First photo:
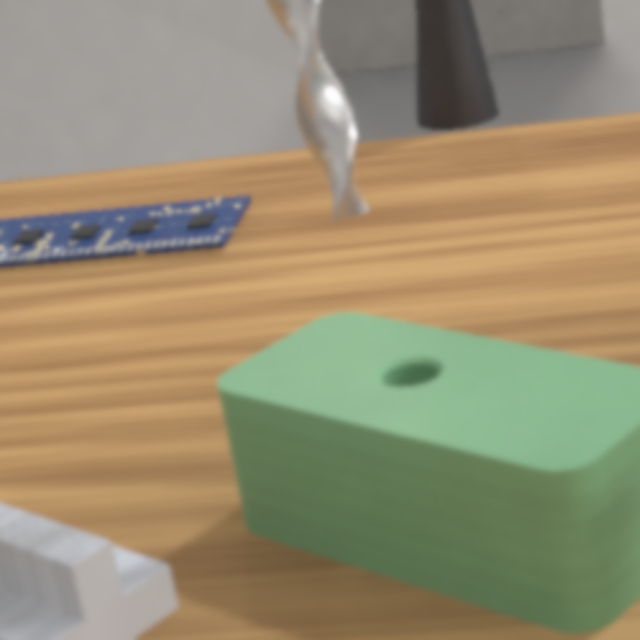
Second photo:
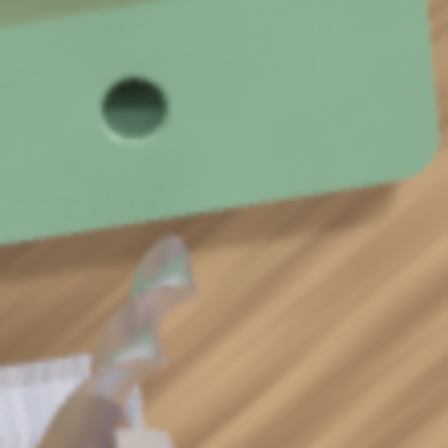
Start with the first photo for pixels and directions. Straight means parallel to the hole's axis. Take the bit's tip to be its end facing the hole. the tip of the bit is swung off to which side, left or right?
right
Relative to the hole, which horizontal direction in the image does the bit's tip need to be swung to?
Left
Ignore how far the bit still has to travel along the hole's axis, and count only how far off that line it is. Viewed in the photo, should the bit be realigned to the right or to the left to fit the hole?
Right
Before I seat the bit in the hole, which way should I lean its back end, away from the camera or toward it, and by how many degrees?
Toward the camera, by 14.5 degrees.
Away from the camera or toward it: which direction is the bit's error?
Toward the camera.
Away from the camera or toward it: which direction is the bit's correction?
Away from the camera.
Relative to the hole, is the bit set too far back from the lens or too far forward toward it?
Too far forward toward the lens, 8 mm.
